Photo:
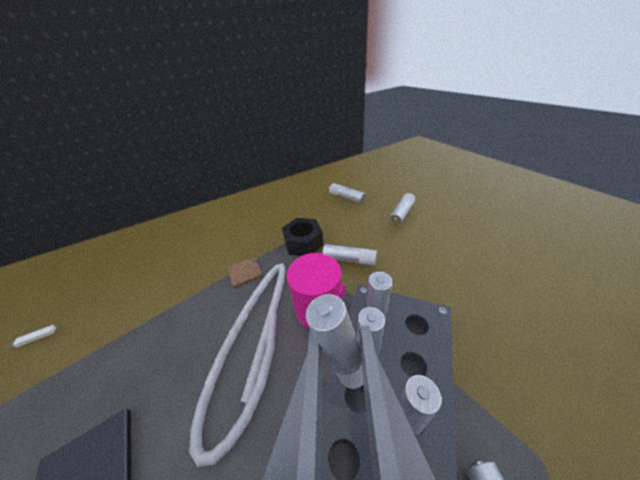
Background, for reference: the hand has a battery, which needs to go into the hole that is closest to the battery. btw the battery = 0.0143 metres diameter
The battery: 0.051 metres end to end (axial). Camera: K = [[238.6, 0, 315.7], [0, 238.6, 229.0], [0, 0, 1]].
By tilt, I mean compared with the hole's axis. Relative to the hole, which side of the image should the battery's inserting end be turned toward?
Left
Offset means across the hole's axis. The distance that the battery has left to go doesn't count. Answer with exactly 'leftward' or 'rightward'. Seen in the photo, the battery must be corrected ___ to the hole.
rightward
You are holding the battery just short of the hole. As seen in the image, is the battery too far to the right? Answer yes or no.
No
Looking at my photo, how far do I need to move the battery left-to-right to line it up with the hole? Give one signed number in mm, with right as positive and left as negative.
+3 mm
